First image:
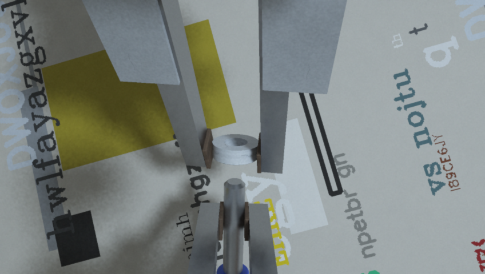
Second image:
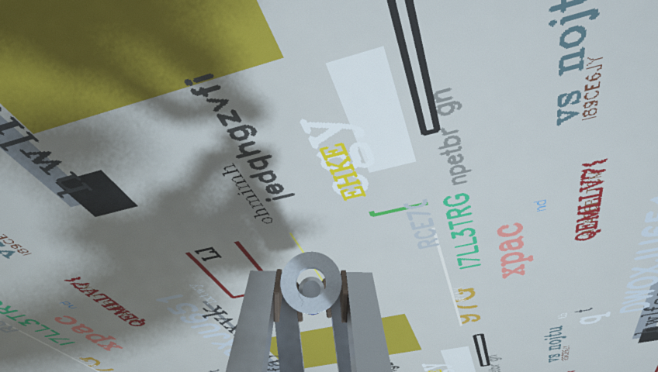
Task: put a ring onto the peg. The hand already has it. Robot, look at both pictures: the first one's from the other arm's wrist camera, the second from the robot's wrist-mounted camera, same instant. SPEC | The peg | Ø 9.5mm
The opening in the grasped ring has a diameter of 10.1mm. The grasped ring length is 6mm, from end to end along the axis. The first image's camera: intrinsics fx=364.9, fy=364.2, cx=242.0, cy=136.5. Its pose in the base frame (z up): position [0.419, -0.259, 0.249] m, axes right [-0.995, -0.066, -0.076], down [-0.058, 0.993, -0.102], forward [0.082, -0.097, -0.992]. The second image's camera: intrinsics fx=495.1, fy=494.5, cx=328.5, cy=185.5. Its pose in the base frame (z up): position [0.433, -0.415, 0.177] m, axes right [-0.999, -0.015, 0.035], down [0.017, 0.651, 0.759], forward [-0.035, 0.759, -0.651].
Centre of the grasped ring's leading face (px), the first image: (235,155)
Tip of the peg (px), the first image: (234,181)
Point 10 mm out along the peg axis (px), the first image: (235,160)
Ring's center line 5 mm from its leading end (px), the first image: (235,145)
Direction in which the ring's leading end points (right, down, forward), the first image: [-0.02, 0.94, 0.34]
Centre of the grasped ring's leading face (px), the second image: (311,283)
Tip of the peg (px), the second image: (311,289)
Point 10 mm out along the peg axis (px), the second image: (311,287)
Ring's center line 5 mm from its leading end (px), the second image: (311,282)
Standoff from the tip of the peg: 11.6 mm
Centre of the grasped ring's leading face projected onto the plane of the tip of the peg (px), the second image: (311,285)
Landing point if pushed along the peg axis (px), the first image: (235,179)
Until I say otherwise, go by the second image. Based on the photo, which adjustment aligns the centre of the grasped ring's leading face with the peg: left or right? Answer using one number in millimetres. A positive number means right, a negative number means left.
0.0
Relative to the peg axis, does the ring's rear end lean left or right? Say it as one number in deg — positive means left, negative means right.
0
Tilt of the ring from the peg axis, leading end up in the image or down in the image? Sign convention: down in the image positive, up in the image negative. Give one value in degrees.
0
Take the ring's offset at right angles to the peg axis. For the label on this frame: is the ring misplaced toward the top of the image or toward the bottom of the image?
Top
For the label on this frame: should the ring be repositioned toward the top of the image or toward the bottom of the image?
Bottom
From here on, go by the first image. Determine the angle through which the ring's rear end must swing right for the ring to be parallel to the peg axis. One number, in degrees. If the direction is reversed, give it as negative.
0
